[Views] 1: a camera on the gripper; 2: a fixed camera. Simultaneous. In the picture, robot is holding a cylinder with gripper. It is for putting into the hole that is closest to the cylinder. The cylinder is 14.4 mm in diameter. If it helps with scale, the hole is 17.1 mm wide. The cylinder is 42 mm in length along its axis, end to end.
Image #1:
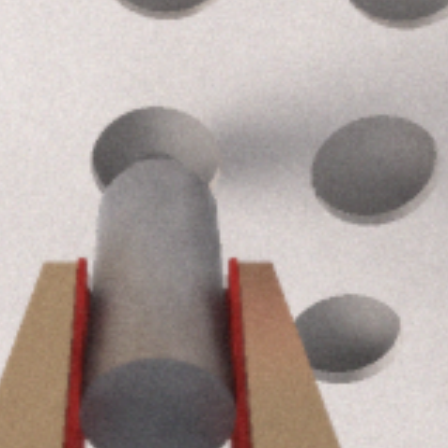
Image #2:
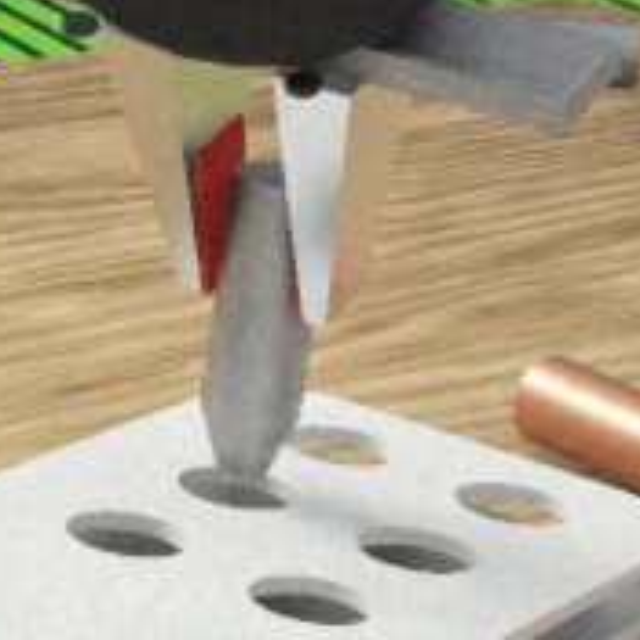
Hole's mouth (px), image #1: [156, 164]
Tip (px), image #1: [157, 177]
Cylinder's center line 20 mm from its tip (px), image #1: [157, 270]
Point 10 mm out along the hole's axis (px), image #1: [156, 205]
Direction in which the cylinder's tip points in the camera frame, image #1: [0.00, -0.50, 0.87]
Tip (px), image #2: [241, 466]
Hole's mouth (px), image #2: [237, 487]
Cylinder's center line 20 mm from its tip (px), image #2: [261, 329]
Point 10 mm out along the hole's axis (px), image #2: [247, 419]
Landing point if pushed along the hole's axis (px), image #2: [238, 488]
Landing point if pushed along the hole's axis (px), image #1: [157, 164]
